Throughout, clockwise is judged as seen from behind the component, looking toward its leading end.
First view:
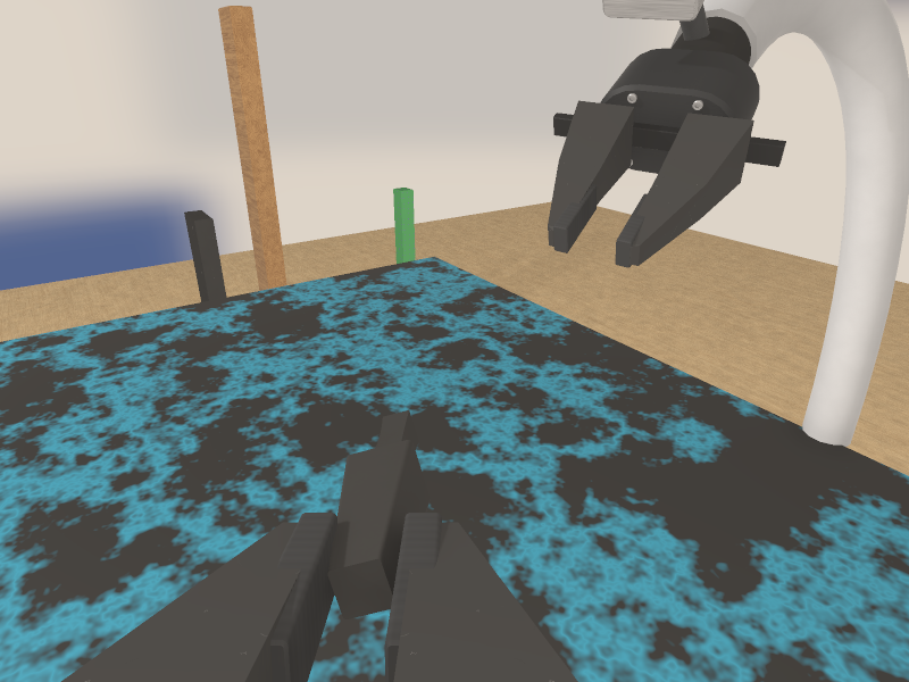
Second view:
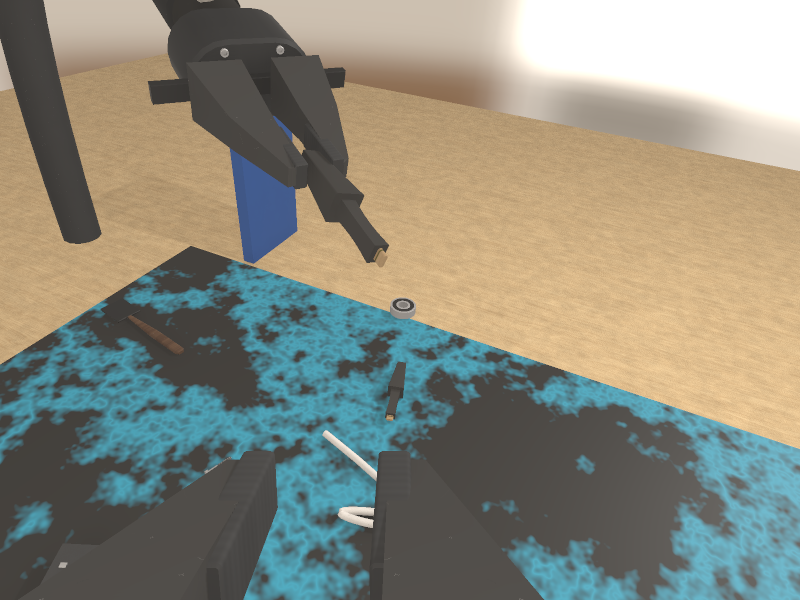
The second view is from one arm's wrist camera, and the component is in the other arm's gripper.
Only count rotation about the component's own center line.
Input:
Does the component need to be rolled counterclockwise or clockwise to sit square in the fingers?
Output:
Clockwise
